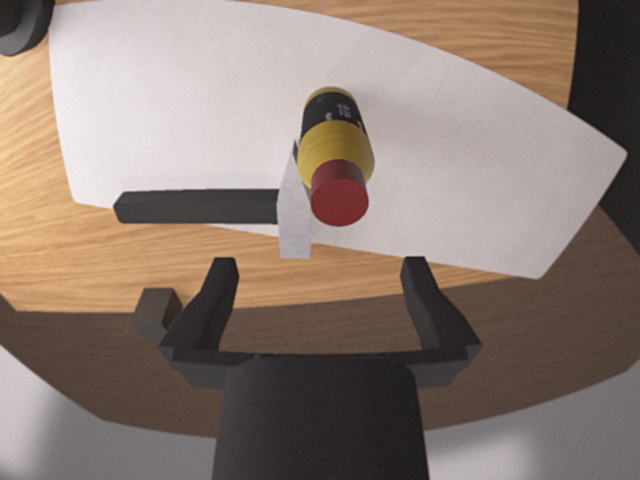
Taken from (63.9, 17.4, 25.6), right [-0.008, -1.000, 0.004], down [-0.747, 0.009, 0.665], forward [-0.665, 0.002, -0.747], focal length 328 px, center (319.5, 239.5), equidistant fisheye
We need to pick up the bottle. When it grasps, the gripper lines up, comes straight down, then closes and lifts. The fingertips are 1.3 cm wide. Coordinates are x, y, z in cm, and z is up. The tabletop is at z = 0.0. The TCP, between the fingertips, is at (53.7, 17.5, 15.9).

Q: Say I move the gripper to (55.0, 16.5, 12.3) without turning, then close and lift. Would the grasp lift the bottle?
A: Yes

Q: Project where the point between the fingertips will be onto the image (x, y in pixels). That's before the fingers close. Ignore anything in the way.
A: (339, 195)
